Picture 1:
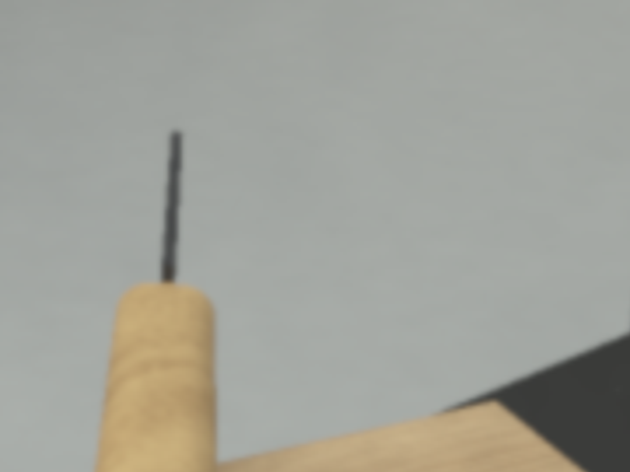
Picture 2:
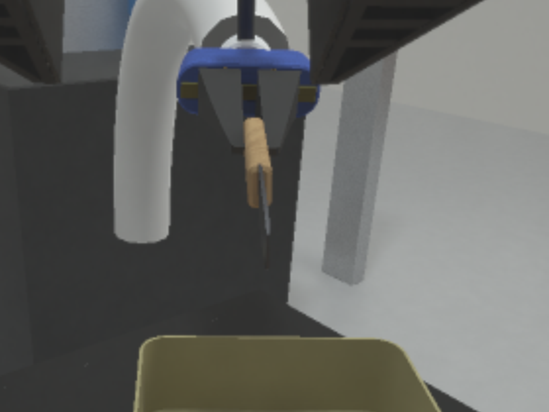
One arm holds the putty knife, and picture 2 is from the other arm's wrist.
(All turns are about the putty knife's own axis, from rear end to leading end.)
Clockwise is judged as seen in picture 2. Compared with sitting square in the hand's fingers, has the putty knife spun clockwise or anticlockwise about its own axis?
Anticlockwise

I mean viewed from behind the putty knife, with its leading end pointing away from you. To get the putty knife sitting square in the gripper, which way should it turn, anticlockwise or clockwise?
Anticlockwise

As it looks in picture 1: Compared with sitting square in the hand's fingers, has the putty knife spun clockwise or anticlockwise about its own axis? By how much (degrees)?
Clockwise, 4 degrees

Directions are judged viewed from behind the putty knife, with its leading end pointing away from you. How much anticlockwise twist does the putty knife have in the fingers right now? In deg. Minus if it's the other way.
-4
